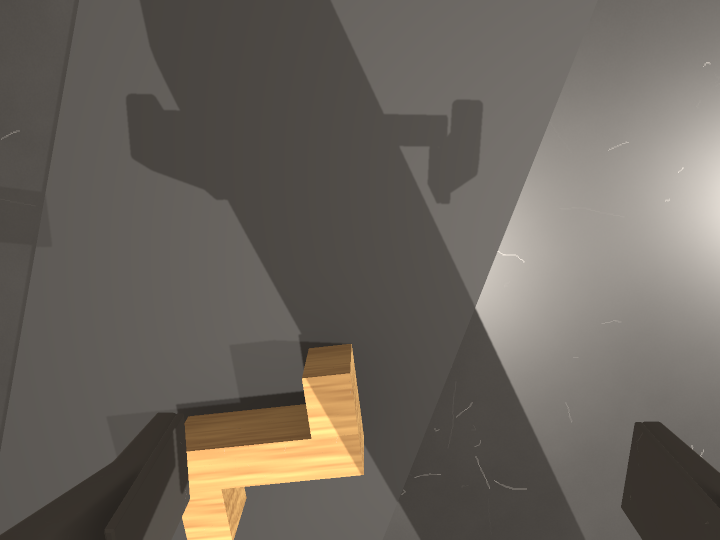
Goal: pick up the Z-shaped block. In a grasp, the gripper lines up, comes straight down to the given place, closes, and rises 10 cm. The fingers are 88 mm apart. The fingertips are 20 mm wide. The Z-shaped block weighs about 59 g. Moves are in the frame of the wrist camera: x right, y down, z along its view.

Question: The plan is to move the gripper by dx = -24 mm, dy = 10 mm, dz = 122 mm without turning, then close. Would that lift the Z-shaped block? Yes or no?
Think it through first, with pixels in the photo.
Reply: Open fingertips: (219, 384) and (430, 387)
Their height above the table: 40 mm
Way in: clear.
Between the pads: nothing. They close 8 mm short of it.
Answer: No

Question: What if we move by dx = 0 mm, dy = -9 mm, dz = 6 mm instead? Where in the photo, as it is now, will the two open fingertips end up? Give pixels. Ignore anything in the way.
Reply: (196, 405) and (613, 413)

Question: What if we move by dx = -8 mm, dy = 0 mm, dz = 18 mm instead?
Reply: (177, 431) and (556, 438)

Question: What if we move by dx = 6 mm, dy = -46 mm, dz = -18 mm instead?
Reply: (192, 221) and (713, 230)

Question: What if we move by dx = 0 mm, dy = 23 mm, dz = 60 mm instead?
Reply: (247, 465) and (533, 471)

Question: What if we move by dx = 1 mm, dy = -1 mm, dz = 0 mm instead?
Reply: (190, 452) and (629, 460)
